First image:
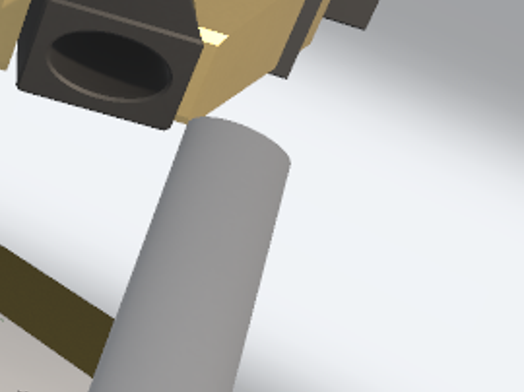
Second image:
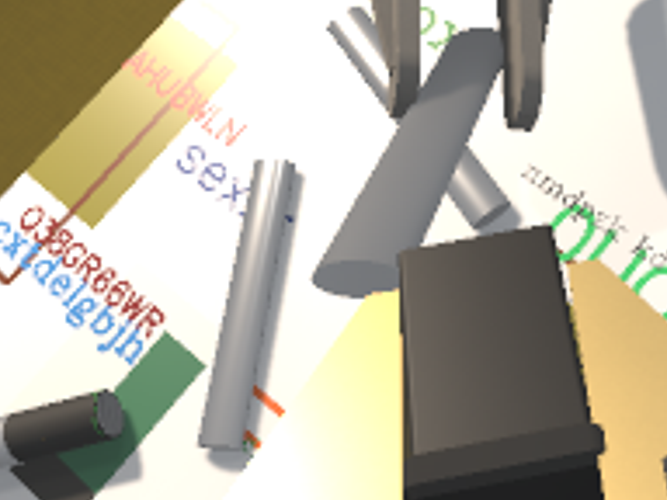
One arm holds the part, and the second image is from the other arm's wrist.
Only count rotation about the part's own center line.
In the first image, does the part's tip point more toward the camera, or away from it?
away
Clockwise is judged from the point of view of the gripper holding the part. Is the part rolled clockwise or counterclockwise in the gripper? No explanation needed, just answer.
clockwise
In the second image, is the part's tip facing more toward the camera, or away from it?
toward
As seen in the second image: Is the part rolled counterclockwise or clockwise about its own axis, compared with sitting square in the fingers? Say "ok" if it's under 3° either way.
counterclockwise
